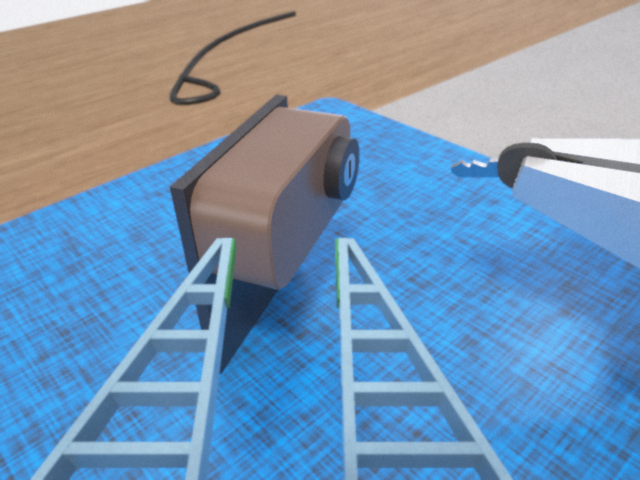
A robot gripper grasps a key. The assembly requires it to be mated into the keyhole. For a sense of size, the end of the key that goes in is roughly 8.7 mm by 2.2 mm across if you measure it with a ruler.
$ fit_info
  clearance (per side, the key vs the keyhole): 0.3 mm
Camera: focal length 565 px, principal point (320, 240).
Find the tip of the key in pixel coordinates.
(451, 168)

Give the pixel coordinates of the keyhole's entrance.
(349, 169)

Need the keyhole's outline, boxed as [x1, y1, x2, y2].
[348, 159, 350, 180]

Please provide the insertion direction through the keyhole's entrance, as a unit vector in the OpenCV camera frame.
[-0.93, -0.20, 0.32]

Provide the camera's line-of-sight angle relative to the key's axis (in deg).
78.1

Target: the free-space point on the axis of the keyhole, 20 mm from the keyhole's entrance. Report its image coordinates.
(392, 177)

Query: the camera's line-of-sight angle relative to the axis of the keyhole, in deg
73.2

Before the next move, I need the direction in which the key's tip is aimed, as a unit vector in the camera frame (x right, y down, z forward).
[-0.91, -0.03, 0.42]

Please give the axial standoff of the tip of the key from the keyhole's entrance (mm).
42.9

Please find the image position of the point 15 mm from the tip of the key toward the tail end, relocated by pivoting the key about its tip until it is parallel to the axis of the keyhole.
(486, 174)

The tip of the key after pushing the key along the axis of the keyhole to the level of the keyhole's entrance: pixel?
(359, 154)

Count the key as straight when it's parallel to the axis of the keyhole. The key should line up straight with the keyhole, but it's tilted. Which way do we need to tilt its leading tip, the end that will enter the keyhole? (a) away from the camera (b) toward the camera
b

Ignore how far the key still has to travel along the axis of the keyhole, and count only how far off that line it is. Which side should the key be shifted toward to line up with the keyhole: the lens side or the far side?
the lens side

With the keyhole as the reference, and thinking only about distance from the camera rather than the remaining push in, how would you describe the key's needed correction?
Closer to the camera

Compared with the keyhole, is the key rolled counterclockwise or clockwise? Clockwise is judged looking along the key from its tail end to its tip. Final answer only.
Counterclockwise

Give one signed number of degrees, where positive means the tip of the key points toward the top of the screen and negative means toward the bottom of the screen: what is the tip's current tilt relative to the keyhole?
-9.9

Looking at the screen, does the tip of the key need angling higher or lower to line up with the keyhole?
Higher
